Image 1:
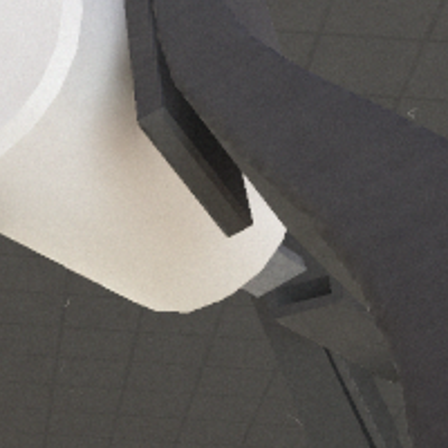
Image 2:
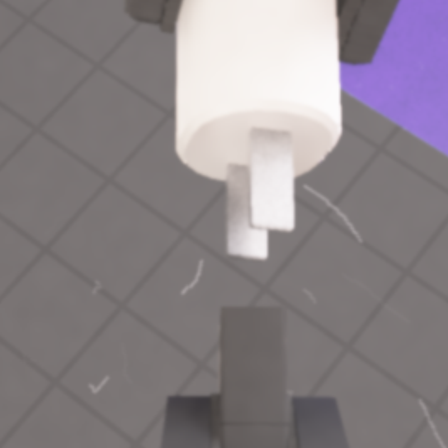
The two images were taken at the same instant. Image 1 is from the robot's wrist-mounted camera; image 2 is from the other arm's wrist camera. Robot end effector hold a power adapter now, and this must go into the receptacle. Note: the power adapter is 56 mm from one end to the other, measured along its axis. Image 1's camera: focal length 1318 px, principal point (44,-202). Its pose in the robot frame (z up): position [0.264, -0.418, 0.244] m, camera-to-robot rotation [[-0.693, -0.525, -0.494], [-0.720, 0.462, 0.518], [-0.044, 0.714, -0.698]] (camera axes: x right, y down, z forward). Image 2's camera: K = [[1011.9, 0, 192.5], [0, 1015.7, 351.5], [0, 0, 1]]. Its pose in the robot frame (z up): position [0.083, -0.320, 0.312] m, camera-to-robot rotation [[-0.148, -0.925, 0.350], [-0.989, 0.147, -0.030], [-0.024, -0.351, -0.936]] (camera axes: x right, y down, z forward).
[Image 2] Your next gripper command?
Turn the power adapter 14 deg clockwise, as seen from its back end. Shift the power adapter 1.3 mm left and 2.4 mm away from the camera. Then push it straight in.
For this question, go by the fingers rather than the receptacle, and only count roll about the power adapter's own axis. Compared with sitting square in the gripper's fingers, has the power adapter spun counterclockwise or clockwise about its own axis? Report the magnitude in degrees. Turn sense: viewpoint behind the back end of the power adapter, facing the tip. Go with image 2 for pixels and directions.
0 deg
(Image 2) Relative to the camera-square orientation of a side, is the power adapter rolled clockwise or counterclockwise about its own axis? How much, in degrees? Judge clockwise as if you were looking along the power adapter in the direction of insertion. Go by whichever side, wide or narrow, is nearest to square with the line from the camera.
Counterclockwise, 18 deg
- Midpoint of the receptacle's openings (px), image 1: (294,237)
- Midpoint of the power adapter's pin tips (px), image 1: (260,226)
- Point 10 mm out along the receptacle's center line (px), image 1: (254,212)
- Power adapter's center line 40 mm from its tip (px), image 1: (56,92)
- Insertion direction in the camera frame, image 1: [0.57, 0.50, 0.65]
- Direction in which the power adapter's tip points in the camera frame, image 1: [0.58, 0.52, 0.63]
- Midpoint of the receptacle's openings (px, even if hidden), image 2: (250,322)
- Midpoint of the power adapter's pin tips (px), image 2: (258,245)
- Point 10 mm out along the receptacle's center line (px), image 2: (250,259)
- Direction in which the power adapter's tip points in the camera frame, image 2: [0.00, 0.97, -0.26]
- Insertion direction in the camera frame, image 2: [-0.01, 0.97, -0.24]
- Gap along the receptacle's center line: 11.5 mm
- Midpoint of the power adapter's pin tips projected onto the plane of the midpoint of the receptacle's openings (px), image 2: (259,318)
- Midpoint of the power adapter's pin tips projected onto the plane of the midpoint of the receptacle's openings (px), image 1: (306,255)
